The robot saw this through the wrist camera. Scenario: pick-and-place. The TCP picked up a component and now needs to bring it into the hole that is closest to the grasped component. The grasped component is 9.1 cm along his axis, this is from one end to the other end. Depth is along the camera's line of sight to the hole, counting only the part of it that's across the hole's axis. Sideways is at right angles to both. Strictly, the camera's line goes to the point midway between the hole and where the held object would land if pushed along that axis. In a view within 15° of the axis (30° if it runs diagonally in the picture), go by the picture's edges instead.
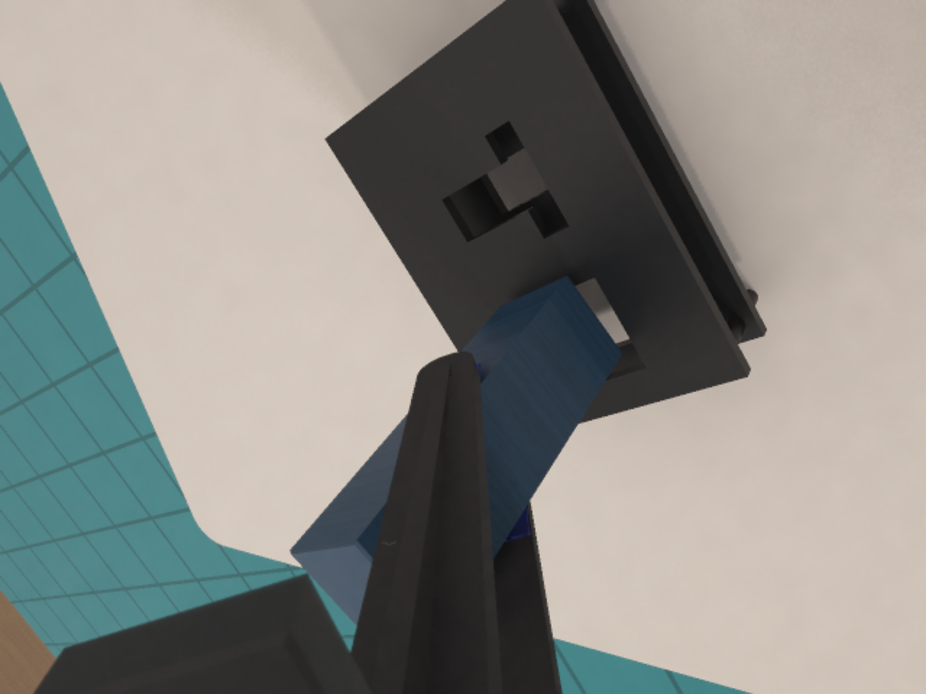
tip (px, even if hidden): (560, 327)
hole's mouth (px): (577, 339)
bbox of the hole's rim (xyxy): [512, 277, 646, 394]
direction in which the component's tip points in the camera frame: [0.49, -0.58, 0.65]
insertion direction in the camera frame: [0.47, -0.47, 0.75]
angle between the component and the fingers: 35 degrees
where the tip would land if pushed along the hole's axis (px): (564, 322)
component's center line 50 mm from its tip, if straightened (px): (474, 431)

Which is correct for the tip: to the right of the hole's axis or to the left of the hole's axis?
left

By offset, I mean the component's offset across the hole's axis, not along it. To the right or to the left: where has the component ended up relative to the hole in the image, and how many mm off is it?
To the left, 5.5 mm

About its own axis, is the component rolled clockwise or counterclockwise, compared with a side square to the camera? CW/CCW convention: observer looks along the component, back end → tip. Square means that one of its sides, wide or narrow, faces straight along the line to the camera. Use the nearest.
clockwise

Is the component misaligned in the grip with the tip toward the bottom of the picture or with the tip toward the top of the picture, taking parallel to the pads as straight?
up

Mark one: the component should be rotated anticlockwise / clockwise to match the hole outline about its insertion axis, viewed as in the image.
clockwise

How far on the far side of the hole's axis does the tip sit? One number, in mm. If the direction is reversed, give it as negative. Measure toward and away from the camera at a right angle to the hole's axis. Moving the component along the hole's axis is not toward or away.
-1.7

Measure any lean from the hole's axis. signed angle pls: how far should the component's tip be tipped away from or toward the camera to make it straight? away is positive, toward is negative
+8°

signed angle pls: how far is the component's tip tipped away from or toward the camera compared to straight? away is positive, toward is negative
-8°

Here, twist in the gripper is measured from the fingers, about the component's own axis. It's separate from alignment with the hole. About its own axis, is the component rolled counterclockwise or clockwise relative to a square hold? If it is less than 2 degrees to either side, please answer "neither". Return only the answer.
counterclockwise
